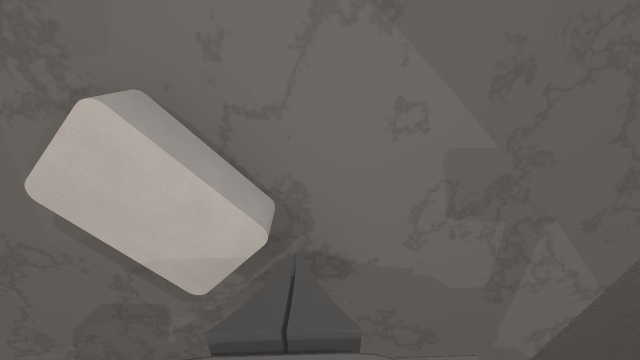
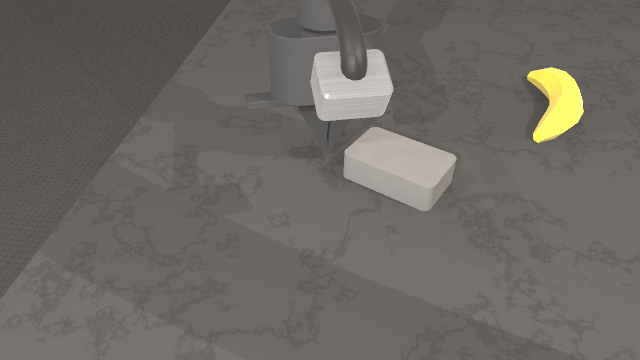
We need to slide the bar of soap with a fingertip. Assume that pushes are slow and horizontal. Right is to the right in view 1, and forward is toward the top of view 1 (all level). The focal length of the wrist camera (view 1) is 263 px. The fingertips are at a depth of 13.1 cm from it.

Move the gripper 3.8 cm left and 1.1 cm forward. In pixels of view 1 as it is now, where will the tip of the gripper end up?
[216, 247]

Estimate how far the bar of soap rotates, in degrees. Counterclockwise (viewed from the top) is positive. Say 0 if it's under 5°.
-14
